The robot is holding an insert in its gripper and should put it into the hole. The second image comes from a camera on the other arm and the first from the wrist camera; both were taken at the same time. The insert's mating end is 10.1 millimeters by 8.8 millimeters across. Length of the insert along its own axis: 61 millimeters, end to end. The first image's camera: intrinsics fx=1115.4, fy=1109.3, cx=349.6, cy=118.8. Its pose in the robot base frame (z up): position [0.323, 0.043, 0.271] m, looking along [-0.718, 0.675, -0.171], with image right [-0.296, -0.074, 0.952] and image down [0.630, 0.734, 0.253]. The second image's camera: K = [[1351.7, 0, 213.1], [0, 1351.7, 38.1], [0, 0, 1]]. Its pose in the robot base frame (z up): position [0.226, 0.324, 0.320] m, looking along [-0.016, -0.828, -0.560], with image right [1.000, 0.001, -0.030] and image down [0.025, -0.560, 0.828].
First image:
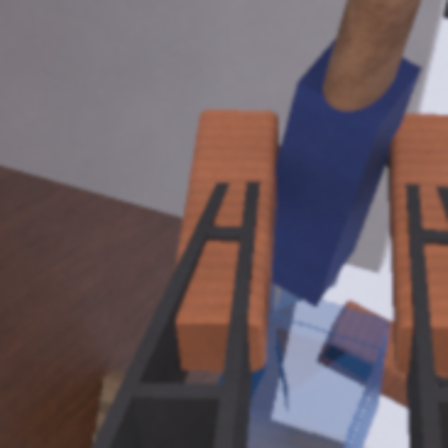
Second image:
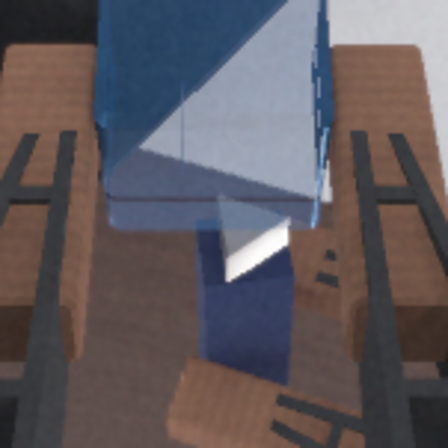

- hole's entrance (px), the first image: [304, 355]
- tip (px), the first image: [295, 284]
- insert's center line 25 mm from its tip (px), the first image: [330, 170]
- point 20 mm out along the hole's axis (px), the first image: [308, 274]
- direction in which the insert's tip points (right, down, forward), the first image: [-0.21, 0.68, 0.70]
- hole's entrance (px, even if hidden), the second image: [213, 144]
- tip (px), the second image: [244, 221]
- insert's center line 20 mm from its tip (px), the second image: [243, 305]
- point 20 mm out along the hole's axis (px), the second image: [213, 220]
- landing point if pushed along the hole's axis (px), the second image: [247, 139]
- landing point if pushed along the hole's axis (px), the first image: [291, 374]

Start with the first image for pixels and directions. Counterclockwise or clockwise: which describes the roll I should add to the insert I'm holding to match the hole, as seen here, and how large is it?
Counterclockwise, 8°.

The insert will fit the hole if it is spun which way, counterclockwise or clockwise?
counterclockwise

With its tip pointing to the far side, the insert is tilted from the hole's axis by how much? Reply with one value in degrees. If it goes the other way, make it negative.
4

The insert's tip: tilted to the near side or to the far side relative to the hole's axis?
far side

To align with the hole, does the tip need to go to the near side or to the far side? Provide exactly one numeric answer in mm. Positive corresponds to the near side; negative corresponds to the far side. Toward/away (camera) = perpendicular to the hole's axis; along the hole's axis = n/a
-3.5

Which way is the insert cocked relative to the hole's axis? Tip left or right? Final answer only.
left

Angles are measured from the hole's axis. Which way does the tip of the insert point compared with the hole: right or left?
Left

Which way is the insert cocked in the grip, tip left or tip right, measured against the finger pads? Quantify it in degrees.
11° left
